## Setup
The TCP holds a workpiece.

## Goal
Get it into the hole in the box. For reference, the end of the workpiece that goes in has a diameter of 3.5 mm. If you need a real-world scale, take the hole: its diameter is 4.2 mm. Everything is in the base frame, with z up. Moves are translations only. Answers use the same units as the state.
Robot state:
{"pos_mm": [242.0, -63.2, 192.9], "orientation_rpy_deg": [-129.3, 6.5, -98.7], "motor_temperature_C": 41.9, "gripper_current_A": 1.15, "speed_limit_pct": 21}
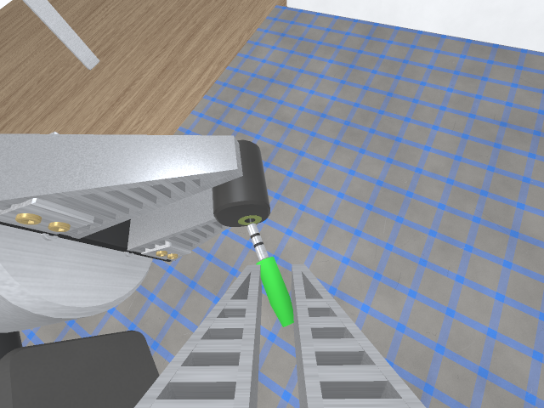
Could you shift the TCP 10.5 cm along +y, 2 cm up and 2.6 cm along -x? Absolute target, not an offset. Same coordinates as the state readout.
[216.0, 41.8, 212.9]
